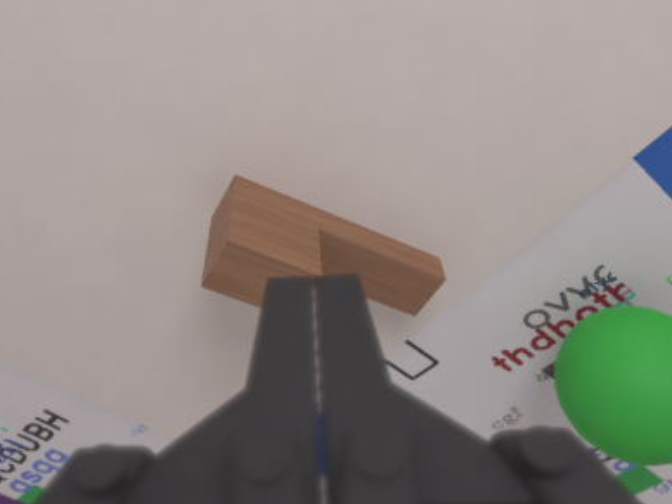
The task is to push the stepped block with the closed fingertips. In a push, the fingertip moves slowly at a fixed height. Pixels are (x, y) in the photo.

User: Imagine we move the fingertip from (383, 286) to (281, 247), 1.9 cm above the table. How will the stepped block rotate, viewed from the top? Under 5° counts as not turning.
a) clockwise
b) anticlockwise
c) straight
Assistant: c
